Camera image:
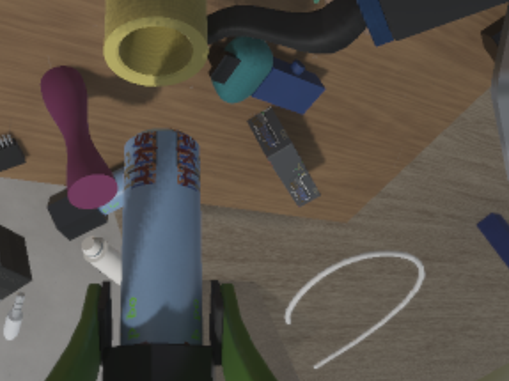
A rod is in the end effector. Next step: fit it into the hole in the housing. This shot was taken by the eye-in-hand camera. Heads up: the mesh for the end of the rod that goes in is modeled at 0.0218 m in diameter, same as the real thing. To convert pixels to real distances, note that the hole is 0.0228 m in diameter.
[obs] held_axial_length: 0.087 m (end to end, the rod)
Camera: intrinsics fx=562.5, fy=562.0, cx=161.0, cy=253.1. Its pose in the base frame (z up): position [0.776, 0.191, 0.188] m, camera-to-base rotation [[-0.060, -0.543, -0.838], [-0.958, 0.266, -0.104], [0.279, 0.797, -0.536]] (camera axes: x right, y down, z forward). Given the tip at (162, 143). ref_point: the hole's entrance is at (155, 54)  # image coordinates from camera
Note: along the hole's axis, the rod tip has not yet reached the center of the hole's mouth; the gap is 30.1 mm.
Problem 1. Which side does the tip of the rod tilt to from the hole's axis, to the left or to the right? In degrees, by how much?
0°

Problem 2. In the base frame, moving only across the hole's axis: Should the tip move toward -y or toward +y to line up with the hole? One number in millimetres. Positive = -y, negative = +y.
-2

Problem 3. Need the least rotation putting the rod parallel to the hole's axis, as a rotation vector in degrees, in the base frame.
[0, 3, -1]

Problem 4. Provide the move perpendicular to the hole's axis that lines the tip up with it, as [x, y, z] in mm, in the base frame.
[1.2, 1.8, -0.2]

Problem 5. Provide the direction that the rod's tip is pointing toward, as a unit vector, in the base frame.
[0.29, -0.29, -0.91]

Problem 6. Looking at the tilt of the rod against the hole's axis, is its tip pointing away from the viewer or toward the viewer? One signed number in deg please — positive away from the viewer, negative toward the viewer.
-3

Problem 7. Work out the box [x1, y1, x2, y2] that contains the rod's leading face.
[131, 128, 192, 156]

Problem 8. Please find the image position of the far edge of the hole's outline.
(156, 77)

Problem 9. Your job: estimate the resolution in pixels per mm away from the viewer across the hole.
2.2

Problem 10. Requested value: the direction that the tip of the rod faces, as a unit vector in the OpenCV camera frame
[0.00, -0.96, 0.28]

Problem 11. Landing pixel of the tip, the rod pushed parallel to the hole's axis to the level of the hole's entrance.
(161, 56)

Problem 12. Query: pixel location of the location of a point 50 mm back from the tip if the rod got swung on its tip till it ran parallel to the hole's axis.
(162, 312)

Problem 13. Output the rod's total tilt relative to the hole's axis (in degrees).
3°
